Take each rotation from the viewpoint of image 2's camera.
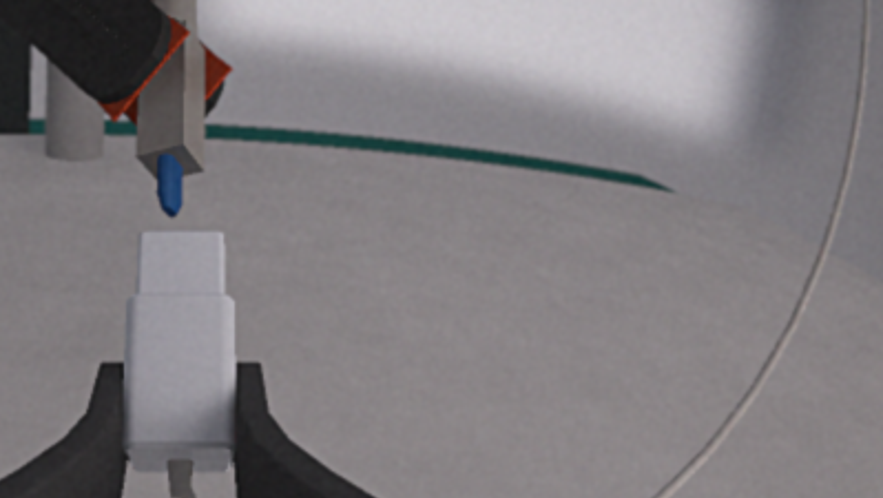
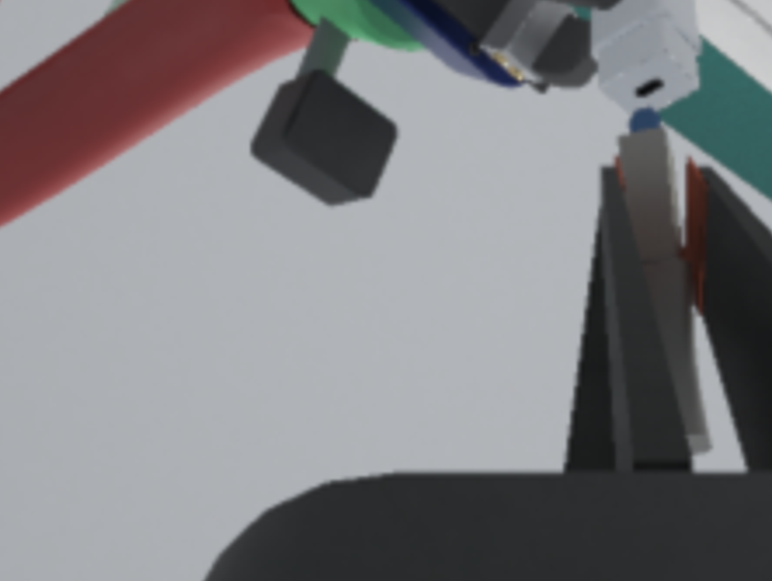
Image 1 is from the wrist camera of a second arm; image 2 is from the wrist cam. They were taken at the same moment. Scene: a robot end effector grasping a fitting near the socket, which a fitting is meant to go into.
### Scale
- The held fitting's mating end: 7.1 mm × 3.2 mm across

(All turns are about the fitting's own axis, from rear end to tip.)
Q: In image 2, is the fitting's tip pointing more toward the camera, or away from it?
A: away

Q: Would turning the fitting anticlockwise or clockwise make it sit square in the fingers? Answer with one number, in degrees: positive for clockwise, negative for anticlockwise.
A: 16
